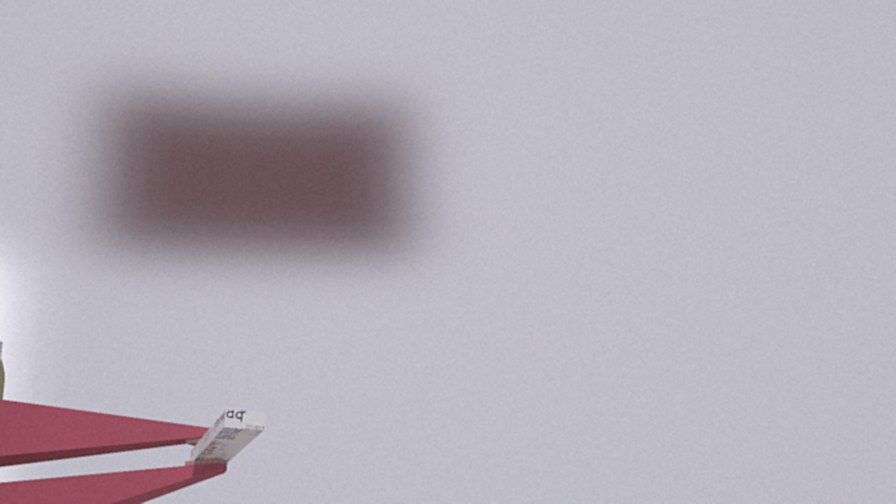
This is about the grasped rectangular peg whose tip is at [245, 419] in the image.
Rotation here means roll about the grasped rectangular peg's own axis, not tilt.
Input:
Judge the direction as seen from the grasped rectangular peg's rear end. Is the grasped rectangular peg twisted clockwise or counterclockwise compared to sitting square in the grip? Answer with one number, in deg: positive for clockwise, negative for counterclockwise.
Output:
-4
